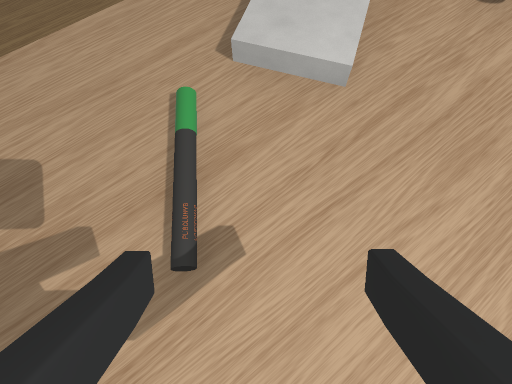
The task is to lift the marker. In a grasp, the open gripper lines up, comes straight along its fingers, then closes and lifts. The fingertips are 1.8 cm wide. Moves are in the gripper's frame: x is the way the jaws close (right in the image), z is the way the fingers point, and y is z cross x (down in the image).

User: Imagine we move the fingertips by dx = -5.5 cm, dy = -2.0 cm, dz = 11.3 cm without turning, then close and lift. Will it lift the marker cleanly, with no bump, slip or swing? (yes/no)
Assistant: yes

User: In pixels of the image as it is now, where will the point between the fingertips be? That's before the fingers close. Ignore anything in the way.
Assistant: [180, 166]
